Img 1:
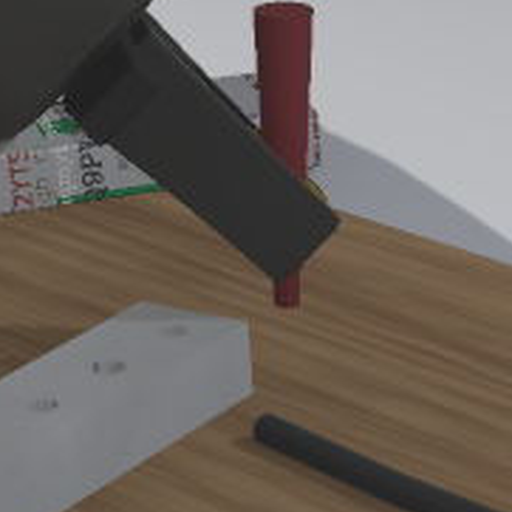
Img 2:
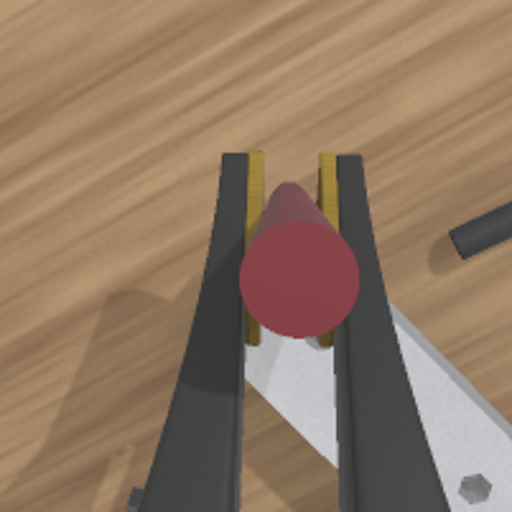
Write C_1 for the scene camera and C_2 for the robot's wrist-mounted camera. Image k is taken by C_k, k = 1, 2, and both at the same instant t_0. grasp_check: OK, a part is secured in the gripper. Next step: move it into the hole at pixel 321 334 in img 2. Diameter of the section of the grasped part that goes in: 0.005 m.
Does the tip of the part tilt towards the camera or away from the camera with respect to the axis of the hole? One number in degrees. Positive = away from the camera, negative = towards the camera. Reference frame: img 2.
2.9
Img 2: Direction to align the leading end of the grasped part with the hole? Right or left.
right
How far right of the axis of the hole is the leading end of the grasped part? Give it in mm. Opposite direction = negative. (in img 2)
-2.3
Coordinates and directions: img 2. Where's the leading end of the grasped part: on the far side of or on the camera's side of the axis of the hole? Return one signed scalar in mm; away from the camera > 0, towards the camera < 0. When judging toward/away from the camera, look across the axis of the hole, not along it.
-23.1
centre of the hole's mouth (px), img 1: (171, 331)
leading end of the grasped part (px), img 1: (287, 303)
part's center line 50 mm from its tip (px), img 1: (283, 42)
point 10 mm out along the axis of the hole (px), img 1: (167, 280)
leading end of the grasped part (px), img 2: (288, 196)
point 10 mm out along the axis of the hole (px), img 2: (324, 357)
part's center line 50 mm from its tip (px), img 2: (297, 265)
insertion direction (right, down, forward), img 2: [0.03, -0.17, 0.99]
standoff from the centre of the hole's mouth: 0.3 mm
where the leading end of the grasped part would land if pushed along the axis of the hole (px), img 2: (288, 196)
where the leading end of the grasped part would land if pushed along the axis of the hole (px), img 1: (287, 305)
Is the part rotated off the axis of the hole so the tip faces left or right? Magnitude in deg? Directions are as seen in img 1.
left, 2.9°
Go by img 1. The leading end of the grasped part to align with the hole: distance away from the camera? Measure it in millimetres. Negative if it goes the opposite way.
-8.8
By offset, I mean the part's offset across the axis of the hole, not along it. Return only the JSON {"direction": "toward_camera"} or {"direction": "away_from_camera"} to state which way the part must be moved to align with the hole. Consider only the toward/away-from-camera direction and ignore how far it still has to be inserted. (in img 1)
{"direction": "toward_camera"}
